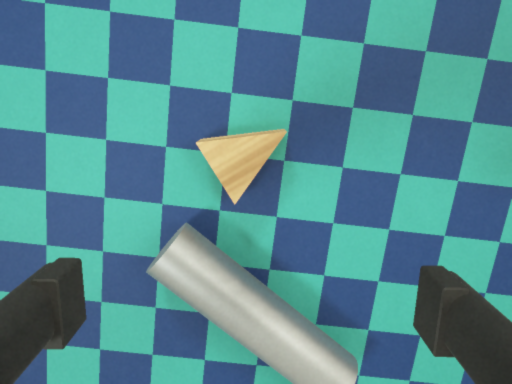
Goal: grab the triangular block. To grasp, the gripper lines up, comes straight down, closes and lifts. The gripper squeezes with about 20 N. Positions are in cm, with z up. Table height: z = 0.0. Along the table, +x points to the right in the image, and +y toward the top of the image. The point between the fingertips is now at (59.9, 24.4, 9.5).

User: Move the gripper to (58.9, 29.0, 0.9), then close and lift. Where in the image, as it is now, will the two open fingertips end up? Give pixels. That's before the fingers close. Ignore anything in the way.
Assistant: (128, 128) and (339, 134)

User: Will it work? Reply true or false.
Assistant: true

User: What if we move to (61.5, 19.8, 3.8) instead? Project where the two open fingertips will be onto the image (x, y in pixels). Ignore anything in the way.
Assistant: (175, 320) and (393, 325)

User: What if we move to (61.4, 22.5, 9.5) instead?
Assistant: (137, 341) and (456, 347)

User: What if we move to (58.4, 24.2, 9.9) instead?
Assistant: (31, 305) and (374, 312)

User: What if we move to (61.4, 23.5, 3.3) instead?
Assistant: (172, 246) and (396, 251)
